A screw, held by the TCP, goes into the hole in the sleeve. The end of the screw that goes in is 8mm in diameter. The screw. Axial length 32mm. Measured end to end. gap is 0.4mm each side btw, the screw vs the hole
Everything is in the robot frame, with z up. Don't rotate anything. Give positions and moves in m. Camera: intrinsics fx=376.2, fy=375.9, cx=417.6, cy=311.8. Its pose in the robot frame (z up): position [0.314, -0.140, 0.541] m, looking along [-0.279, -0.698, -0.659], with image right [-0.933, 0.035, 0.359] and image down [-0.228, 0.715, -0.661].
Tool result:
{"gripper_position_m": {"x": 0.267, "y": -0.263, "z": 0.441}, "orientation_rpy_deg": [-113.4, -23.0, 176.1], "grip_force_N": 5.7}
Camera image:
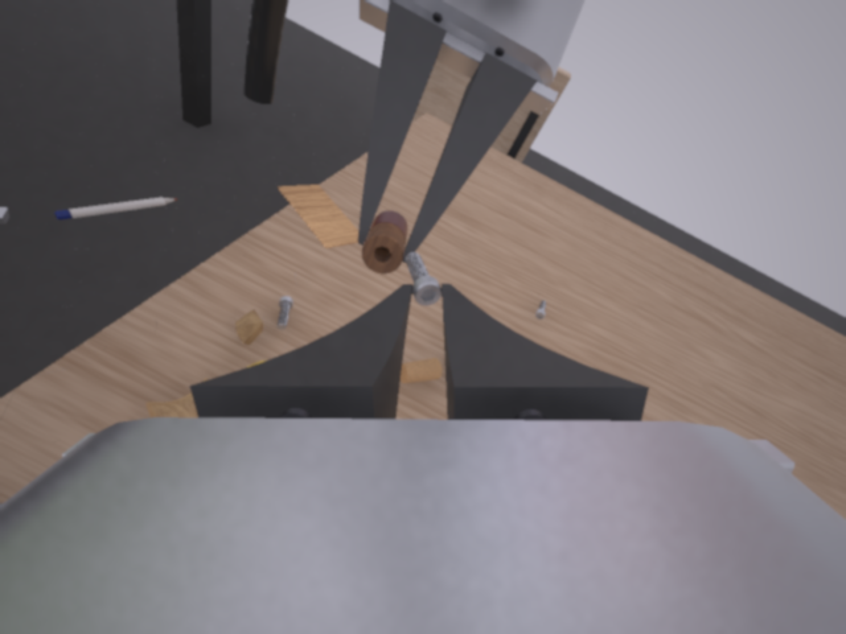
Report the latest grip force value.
5.7 N
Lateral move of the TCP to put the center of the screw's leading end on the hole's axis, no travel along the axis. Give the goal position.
{"x": 0.282, "y": -0.264, "z": 0.435}
